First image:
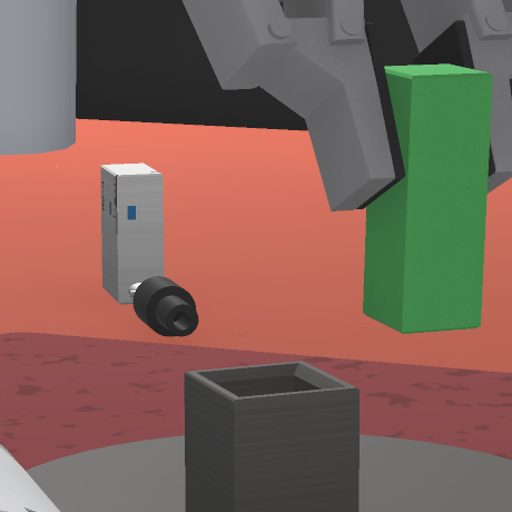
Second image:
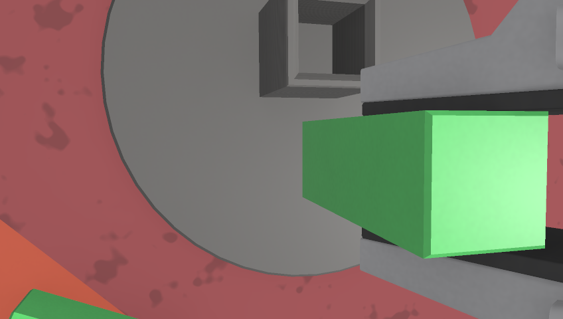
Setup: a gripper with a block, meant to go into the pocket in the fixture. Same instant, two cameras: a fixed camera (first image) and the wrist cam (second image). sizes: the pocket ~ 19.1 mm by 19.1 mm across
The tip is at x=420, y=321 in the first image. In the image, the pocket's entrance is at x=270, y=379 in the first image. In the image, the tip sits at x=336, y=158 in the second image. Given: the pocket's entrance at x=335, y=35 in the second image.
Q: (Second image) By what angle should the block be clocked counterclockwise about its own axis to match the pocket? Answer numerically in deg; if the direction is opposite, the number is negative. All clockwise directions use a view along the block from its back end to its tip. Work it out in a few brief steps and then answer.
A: Across its tip, its midline runs from x=336, y=192 to x=336, y=124
Matched to the pocket, that would run from x=336, y=192 to x=336, y=124
So it's rolled about 0°
Answer: 0

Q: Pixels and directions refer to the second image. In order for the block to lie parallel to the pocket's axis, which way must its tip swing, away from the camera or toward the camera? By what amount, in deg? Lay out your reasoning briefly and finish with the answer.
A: If it were straight, the block would be seen about 24° from end-on
It's seen about 21° from end-on
Its back end leans 24 - 21 = 3° toward the camera, so its tip points away from the camera
Answer: Toward, 3°

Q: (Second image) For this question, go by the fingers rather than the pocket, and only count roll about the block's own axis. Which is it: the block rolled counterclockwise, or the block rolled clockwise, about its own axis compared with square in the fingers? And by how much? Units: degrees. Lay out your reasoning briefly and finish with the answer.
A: Across its tip, its midline runs from x=336, y=192 to x=336, y=124
Square in the fingers, that would run from x=336, y=192 to x=336, y=124
So it's rolled about 0°
Answer: 0°

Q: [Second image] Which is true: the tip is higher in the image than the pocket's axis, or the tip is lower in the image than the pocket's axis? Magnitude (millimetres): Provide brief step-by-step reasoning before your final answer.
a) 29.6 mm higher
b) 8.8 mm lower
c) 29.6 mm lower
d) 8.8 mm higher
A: Tip at x=336, y=158, pocket at x=335, y=35
Gap along the axis ≈ 10.1 mm
Pushed straight in, it lands at x=321, y=156
Its miss has a component of 114.1 px down in the image
Scale that way ≈ 3.85 px/mm
Offset = 114.1 / 3.85 = 29.6 mm
Answer: c

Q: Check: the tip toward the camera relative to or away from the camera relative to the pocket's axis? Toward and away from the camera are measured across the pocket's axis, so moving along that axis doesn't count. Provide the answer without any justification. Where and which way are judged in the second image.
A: Toward

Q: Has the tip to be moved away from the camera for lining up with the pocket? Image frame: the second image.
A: Yes
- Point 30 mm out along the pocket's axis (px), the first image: x=269, y=232
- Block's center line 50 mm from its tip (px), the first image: x=431, y=77
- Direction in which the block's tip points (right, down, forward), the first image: [0.00, 0.98, 0.21]
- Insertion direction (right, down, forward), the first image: [0.02, 0.98, 0.17]
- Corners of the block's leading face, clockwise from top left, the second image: x=304, y=124, x=368, y=124, x=368, y=191, x=304, y=193
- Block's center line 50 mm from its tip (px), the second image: x=482, y=181
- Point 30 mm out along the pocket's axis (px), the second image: x=397, y=0
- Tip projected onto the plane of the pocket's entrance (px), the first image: x=420, y=370
